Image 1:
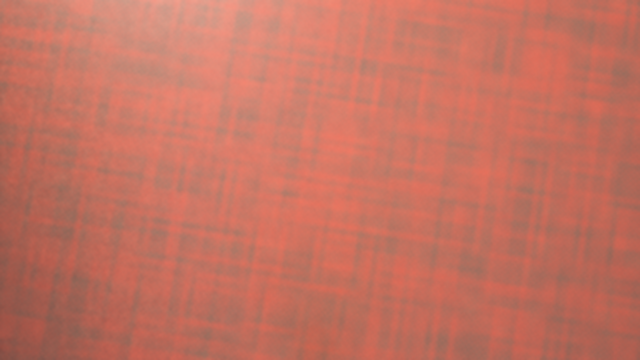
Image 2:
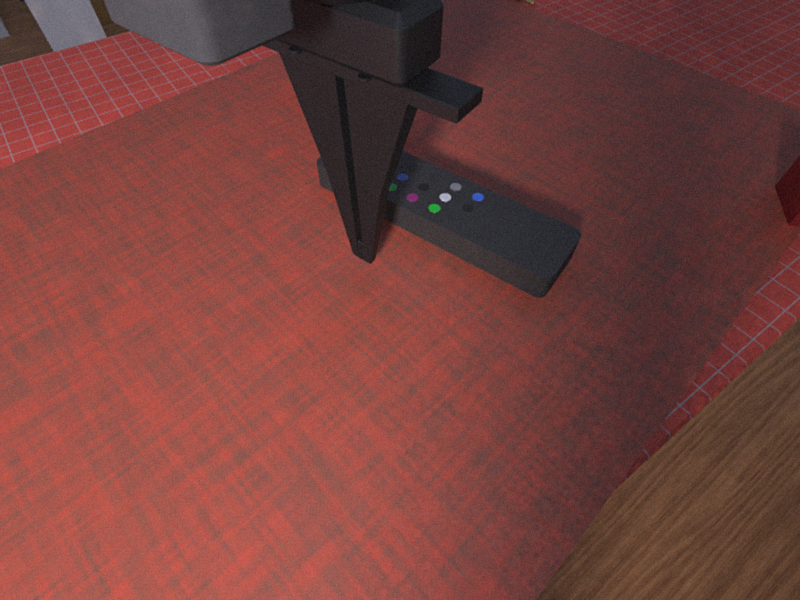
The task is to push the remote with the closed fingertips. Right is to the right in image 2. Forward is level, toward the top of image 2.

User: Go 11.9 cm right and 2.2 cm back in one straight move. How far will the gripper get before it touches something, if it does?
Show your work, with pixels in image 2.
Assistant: Path of the gripper's tip: [364, 257] to [577, 287]
Height above the table: 0.7 cm to 0.7 cm
After 8.3 cm, a finger hits the remote at [518, 264].
Answer: About 8.3 cm
